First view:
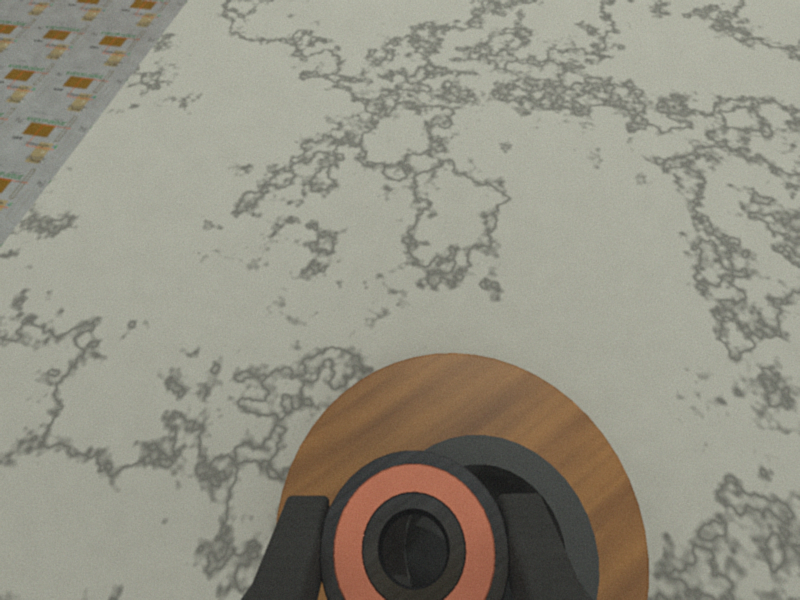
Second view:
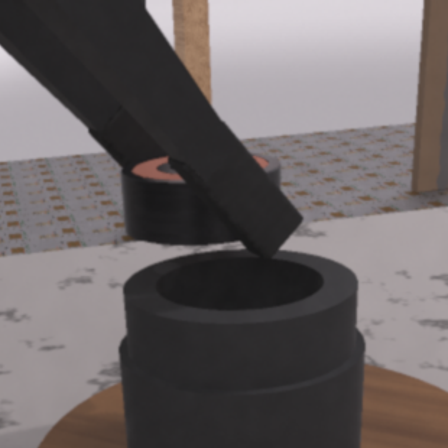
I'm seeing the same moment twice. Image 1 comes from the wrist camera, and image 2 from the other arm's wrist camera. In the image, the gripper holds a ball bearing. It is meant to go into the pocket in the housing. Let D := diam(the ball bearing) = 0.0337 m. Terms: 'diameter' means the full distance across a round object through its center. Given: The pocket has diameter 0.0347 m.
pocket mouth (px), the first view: (484, 547)
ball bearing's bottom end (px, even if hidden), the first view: (414, 549)
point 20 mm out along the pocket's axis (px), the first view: (496, 544)
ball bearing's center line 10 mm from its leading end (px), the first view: (413, 548)
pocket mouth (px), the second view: (238, 281)
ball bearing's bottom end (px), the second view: (202, 224)
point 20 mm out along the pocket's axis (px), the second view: (236, 183)
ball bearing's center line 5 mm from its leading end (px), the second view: (201, 200)
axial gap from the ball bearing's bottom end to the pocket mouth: 9.0 mm
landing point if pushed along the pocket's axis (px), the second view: (204, 264)
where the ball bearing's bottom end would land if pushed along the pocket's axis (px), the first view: (415, 550)
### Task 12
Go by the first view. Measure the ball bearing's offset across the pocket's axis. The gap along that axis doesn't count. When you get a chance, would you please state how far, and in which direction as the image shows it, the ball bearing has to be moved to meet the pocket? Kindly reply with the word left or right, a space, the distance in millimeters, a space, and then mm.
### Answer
right 14.9 mm
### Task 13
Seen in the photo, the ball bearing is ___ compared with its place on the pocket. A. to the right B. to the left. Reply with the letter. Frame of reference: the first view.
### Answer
B
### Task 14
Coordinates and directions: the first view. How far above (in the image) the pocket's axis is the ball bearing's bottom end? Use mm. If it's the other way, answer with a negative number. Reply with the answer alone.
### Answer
-0.6
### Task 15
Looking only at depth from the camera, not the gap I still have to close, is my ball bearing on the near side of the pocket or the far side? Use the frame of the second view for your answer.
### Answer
It's on the far side.
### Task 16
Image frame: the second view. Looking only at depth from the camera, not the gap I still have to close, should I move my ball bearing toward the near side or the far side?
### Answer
Toward the near side.
